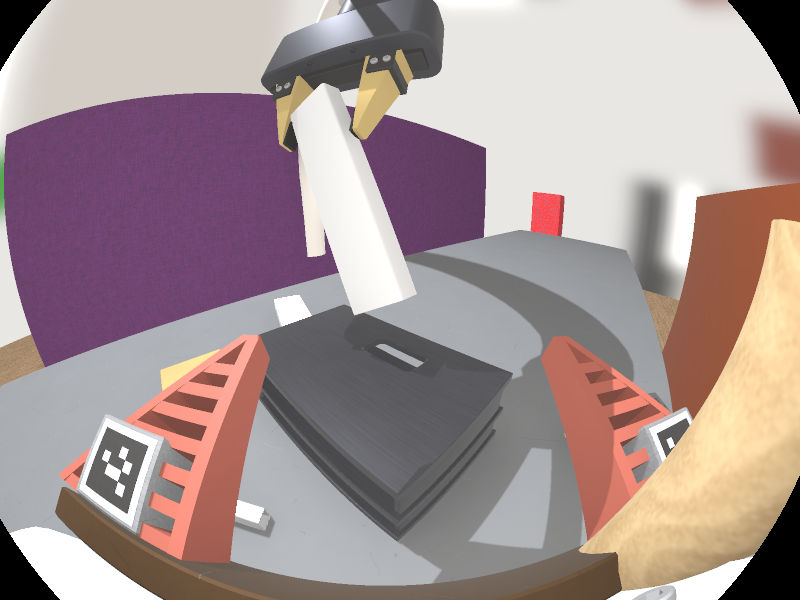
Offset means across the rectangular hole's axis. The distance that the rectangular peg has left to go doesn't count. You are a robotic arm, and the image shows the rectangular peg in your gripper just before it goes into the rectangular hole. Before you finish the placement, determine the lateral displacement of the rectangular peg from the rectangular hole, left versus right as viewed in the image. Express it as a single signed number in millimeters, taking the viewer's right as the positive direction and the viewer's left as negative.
-5 mm
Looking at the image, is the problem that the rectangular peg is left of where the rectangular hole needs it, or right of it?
It's left of it.
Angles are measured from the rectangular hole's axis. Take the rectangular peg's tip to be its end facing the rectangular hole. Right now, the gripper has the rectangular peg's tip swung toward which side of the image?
Right
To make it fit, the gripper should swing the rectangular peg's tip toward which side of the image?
Left
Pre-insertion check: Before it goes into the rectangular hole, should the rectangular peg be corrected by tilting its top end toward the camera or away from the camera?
Its top end should be tilted 19° toward the camera.
